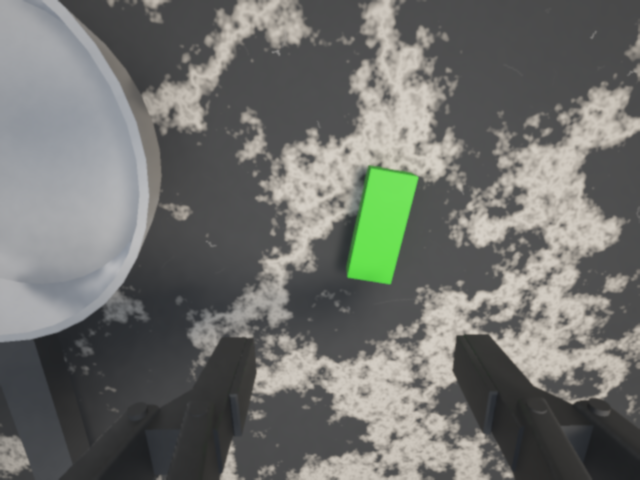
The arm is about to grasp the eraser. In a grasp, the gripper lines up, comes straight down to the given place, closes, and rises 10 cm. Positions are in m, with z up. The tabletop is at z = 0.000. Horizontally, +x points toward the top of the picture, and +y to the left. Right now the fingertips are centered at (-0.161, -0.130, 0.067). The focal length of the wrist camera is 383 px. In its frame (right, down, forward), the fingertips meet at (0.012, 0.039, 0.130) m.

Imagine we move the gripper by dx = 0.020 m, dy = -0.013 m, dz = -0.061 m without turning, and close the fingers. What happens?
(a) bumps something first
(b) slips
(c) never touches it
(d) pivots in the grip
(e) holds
e
